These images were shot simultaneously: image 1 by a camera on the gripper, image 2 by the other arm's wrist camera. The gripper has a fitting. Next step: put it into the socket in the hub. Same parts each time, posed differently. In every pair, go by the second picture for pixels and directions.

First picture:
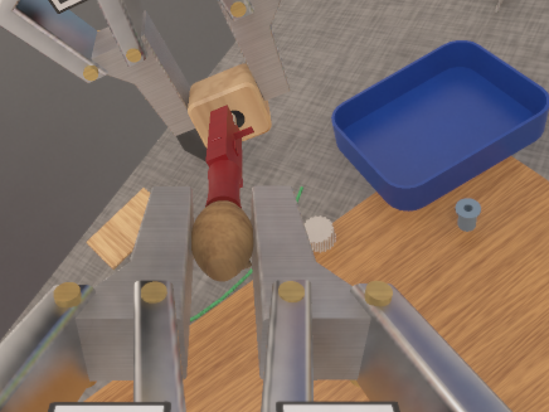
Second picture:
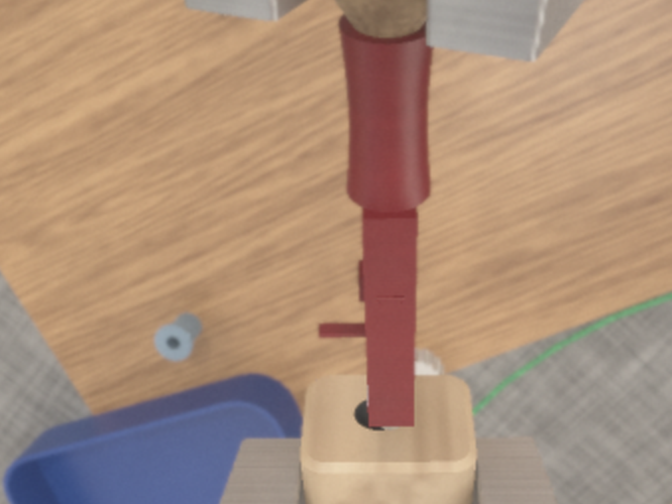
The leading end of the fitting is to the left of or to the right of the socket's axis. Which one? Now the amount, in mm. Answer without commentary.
right, 2 mm

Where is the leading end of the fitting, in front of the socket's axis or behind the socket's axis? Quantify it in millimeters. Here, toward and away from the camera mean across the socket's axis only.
in front, 3 mm

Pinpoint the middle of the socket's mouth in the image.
(378, 413)

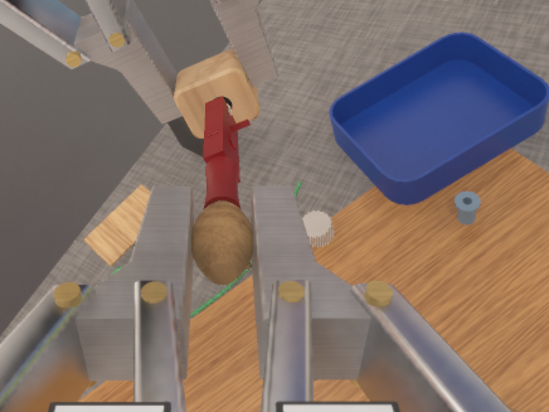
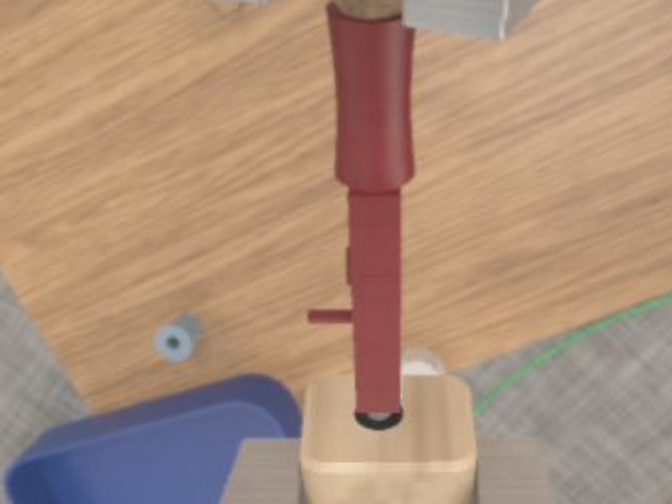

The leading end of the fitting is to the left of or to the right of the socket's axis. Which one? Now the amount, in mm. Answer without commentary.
0 mm

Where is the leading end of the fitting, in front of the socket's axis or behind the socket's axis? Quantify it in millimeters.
0 mm

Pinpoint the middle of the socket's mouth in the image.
(378, 413)

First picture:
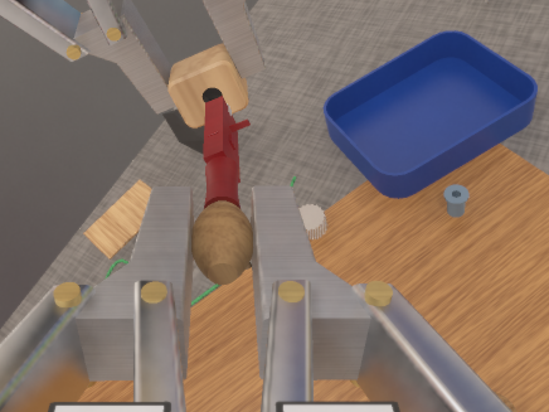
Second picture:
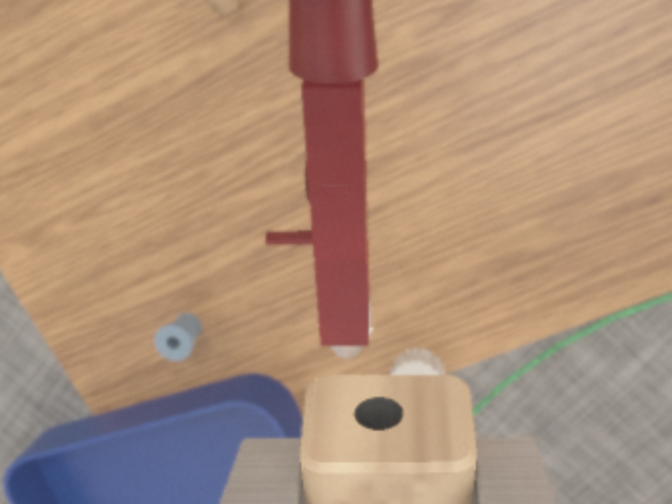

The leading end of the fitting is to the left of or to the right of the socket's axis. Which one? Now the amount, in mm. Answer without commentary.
left, 4 mm

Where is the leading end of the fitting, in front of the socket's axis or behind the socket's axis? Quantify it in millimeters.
in front, 1 mm

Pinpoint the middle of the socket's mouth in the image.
(378, 413)
